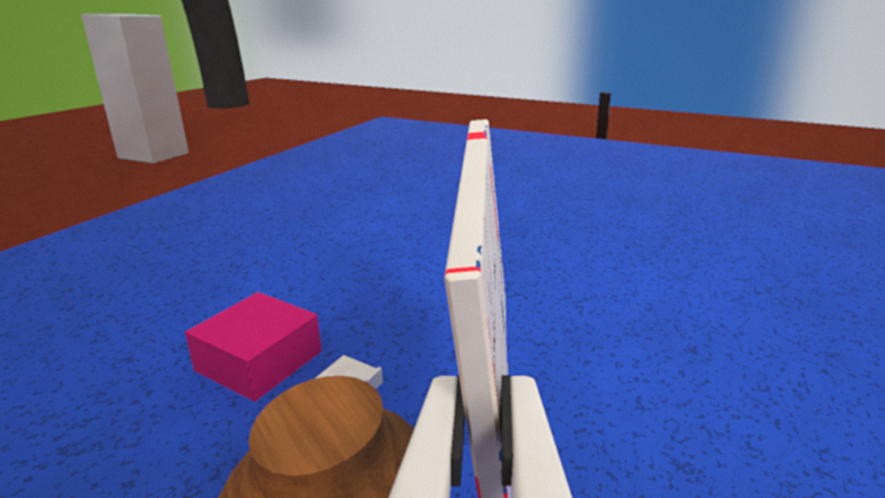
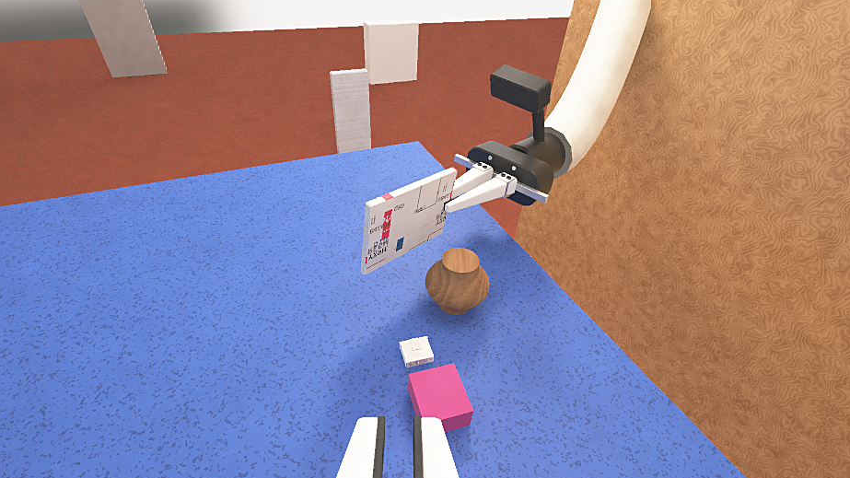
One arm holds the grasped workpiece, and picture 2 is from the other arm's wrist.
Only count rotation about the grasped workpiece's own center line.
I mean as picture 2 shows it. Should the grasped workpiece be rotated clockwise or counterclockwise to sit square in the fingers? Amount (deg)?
7° counterclockwise
